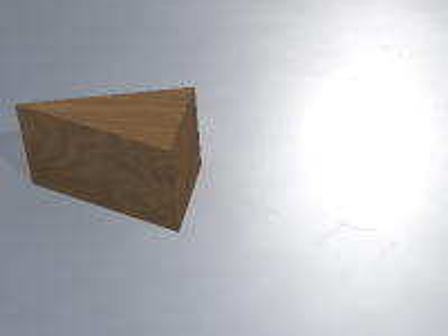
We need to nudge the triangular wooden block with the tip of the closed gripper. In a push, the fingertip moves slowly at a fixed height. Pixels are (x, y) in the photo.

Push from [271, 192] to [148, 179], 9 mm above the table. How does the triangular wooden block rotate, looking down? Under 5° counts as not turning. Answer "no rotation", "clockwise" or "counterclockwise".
no rotation
